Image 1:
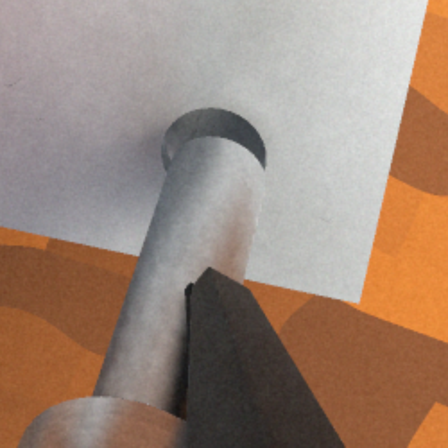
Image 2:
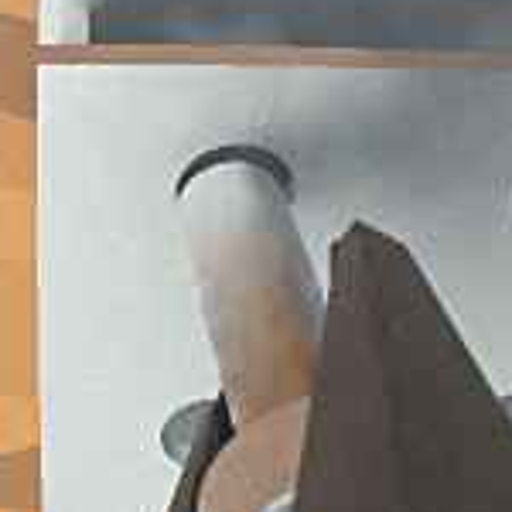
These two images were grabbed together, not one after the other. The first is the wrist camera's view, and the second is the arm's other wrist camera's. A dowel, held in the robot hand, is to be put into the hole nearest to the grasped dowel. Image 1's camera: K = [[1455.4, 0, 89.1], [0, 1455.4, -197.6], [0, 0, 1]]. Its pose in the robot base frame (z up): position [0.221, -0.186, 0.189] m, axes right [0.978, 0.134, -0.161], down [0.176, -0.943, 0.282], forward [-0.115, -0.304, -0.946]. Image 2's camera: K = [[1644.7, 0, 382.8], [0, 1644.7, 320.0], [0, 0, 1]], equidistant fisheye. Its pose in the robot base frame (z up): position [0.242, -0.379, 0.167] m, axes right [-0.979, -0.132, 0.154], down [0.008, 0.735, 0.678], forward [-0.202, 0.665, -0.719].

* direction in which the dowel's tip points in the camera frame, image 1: [0.26, -0.40, 0.88]
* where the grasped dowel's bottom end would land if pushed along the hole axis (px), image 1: (220, 160)
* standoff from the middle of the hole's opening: 3 mm
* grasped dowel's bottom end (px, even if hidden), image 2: (229, 208)
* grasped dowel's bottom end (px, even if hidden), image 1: (218, 173)
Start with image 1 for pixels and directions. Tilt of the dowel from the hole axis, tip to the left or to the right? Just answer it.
right
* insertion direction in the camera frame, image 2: [-0.15, -0.68, 0.72]
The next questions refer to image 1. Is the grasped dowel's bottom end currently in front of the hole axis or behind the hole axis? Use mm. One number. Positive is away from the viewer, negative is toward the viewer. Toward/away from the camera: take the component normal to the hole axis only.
0
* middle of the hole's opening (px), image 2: (235, 193)
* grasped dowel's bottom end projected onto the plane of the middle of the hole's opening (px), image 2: (226, 189)
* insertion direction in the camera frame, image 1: [0.16, -0.28, 0.95]
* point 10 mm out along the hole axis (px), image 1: (206, 201)
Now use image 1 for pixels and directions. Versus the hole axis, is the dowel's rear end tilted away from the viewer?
yes
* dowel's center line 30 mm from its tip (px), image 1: (163, 364)
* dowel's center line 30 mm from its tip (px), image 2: (289, 385)
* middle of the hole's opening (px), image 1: (213, 155)
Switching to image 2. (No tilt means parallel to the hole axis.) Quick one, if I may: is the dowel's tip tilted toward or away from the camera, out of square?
Away
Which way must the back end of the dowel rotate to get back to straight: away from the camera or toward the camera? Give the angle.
Away from the camera, 7°
